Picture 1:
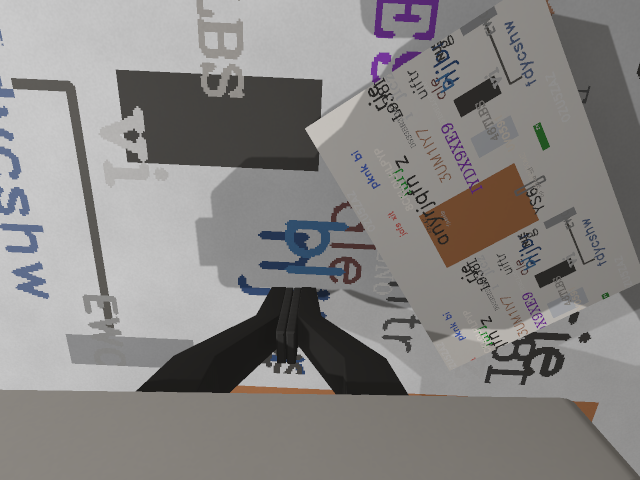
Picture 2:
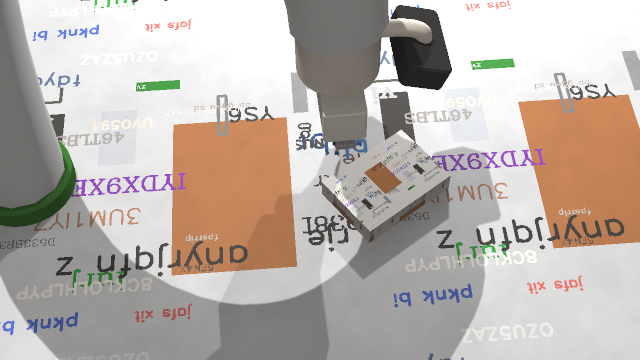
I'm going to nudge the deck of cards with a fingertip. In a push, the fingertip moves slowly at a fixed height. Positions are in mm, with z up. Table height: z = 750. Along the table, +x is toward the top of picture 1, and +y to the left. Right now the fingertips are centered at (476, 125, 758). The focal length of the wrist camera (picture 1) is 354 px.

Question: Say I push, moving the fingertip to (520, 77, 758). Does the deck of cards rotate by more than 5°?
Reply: Yes.

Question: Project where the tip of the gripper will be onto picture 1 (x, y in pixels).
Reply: (449, 171)

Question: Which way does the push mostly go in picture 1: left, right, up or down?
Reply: right

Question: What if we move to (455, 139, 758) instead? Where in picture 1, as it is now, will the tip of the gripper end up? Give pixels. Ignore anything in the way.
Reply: (257, 353)
